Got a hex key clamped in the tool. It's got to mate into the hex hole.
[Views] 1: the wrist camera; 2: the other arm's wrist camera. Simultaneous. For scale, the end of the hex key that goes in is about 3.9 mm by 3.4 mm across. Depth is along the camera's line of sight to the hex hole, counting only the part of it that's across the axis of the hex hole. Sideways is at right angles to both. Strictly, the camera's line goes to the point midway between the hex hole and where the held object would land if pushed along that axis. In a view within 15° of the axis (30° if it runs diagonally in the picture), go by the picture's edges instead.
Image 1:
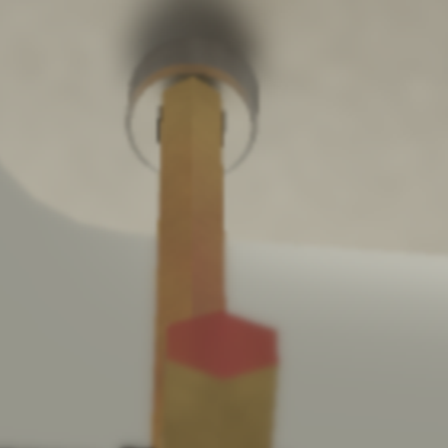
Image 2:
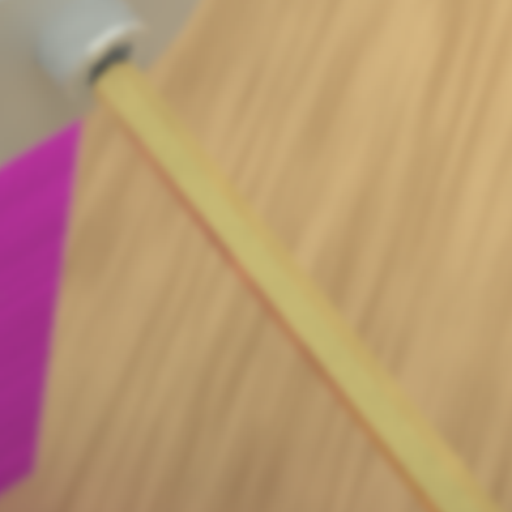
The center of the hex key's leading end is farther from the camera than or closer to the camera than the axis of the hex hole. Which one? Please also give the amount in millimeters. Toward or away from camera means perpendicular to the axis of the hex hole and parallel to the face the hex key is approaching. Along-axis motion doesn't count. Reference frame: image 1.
1.5 mm closer
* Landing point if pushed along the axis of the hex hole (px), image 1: [191, 103]

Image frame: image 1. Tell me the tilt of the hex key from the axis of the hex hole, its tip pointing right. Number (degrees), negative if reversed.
-3
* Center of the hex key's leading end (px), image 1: [191, 105]
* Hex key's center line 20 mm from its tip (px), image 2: [278, 282]
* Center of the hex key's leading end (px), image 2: [111, 77]
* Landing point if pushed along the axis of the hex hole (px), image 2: [109, 75]
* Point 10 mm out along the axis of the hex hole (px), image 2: [196, 160]
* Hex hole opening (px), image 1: [191, 126]
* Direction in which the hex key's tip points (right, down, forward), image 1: [-0.03, -0.40, 0.92]
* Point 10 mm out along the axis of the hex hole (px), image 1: [182, 210]
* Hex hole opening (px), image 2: [110, 64]
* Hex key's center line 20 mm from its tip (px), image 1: [190, 284]
